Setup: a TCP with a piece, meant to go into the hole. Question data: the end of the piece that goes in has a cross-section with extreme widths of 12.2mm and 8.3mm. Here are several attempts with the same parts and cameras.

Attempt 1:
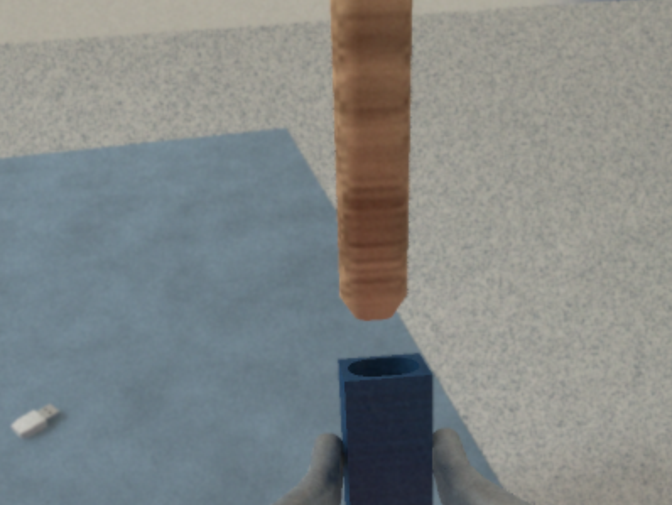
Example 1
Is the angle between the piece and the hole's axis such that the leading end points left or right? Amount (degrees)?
Left, 1.2 degrees

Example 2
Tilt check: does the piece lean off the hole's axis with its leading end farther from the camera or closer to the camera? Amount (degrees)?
Farther, 9.5 degrees
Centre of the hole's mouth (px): [383, 366]
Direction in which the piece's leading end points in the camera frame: [0.02, 0.87, 0.49]

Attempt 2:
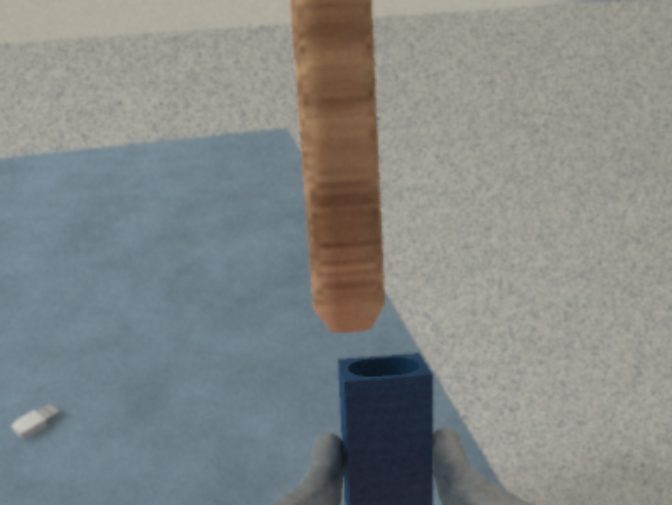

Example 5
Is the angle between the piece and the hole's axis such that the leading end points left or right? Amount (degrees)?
Right, 1.0 degrees

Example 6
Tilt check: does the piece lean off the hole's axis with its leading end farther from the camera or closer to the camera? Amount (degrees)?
Closer, 2.1 degrees
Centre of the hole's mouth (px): [383, 366]
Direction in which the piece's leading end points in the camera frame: [0.06, 0.95, 0.30]
